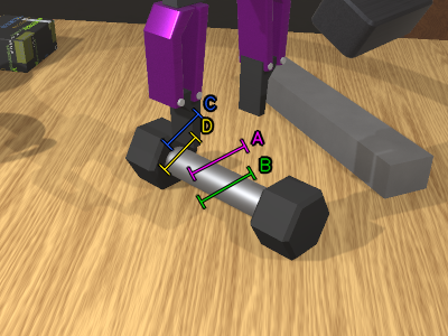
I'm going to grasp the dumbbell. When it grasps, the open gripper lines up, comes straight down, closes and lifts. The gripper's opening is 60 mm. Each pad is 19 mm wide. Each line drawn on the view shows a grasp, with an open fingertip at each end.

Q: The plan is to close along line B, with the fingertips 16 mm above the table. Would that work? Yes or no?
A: Yes
